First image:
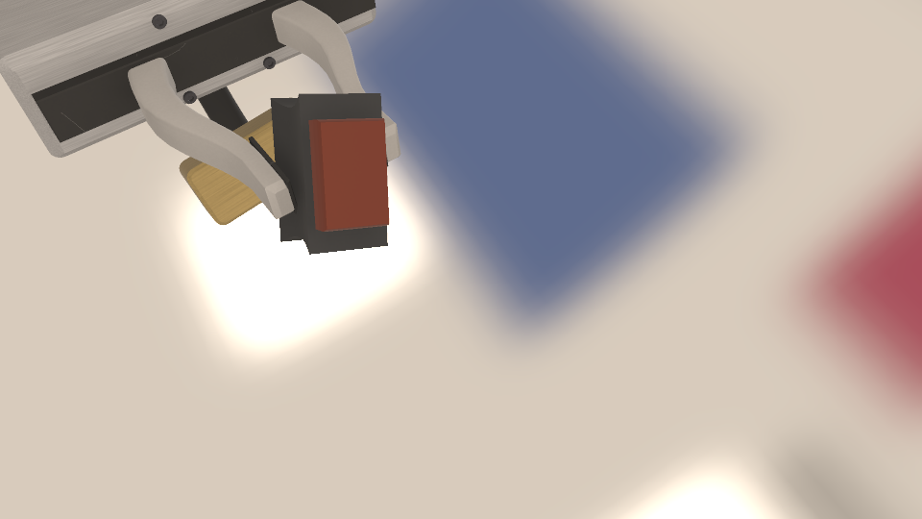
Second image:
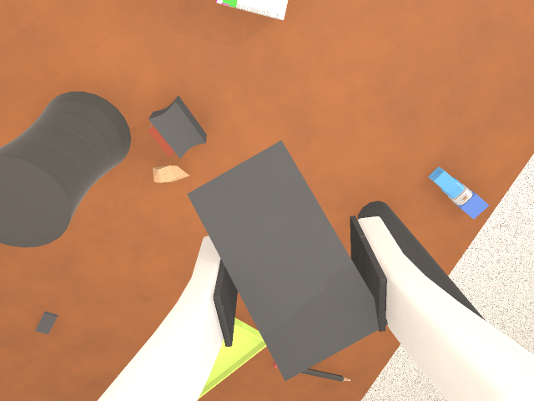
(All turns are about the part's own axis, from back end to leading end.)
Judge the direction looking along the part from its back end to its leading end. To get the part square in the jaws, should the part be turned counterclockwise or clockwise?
Clockwise
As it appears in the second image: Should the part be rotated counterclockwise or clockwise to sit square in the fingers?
Clockwise
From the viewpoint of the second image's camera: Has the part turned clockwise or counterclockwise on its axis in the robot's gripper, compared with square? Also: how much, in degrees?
23° counterclockwise
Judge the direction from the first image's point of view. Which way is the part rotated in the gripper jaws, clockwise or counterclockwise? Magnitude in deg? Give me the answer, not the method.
23° clockwise
